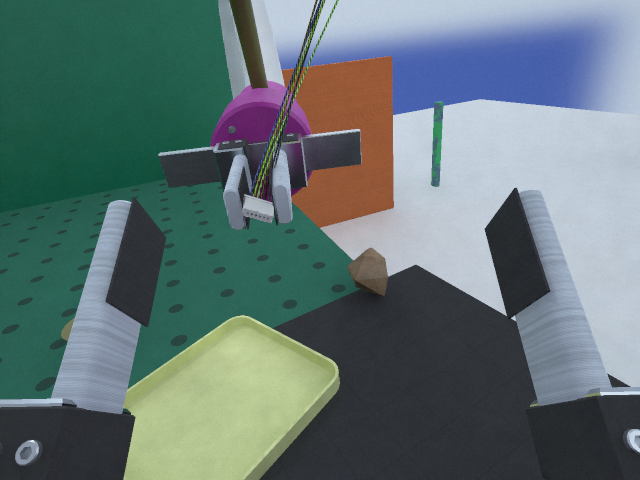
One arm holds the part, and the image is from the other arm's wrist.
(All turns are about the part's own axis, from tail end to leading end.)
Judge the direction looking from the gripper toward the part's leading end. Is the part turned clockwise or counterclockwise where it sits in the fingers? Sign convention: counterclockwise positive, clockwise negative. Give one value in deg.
27

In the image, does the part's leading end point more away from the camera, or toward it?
toward

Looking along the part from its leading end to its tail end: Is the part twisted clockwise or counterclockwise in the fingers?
clockwise
